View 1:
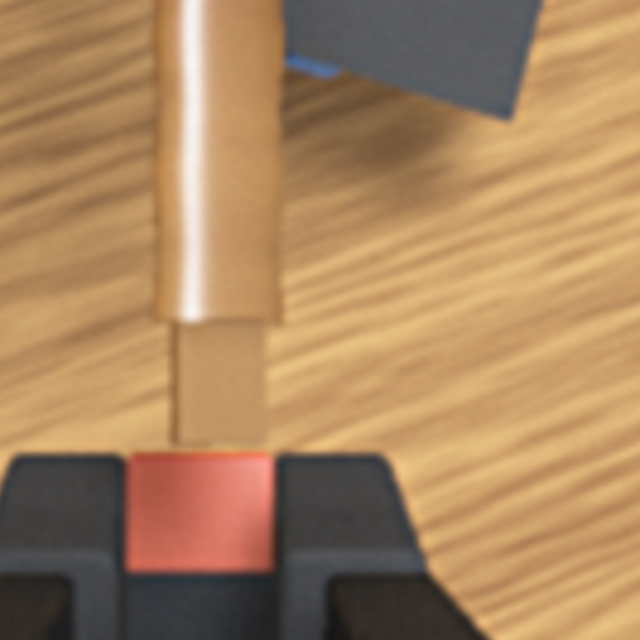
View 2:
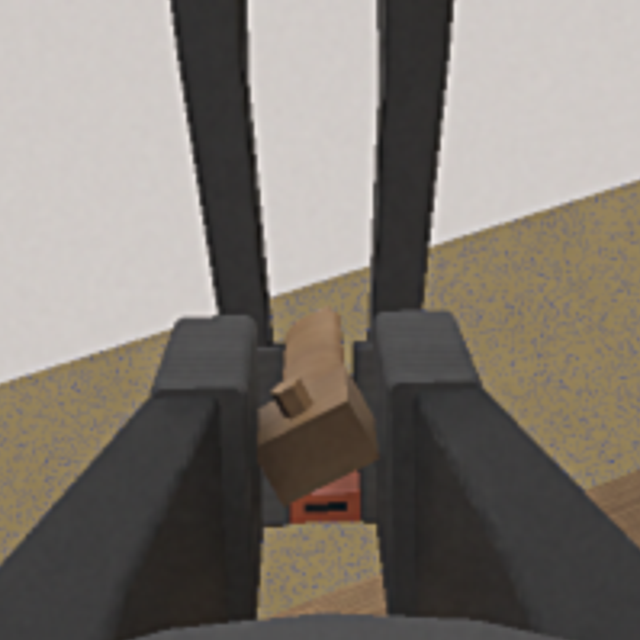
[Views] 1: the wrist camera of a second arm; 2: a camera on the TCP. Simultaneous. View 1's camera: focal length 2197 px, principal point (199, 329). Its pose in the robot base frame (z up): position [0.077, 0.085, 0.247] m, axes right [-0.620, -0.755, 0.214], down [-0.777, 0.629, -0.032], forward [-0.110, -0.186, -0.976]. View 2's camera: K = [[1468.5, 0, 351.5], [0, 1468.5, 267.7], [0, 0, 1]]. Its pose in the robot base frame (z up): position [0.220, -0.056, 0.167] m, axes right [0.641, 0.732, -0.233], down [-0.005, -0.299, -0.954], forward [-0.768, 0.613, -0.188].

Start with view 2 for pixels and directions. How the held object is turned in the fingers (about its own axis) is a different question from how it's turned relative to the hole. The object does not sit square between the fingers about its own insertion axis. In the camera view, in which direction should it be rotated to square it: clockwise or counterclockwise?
Clockwise

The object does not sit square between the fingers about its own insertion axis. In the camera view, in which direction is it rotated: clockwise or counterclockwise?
Counterclockwise

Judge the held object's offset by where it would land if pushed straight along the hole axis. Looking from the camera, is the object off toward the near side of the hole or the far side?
Near side

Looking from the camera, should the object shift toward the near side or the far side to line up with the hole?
Far side

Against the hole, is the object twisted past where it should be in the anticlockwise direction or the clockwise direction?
anticlockwise

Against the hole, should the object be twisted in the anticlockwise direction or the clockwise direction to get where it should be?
clockwise

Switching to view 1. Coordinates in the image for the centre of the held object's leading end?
(219, 446)

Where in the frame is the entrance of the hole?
(199, 452)

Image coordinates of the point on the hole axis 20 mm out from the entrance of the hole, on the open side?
(199, 172)

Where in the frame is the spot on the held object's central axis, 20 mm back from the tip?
(218, 104)

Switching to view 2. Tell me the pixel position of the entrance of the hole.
(325, 507)

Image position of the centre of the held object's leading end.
(312, 317)

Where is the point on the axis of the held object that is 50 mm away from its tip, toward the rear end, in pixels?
(315, 431)

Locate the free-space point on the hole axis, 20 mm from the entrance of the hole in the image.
(327, 563)

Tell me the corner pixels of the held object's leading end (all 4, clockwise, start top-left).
(292, 323), (329, 304), (332, 310), (296, 329)

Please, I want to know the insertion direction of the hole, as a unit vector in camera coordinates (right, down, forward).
[-0.03, -0.22, 0.98]

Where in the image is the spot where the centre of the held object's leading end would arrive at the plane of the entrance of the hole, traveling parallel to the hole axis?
(312, 316)

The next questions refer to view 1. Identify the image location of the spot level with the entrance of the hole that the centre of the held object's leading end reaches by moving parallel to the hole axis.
(219, 449)
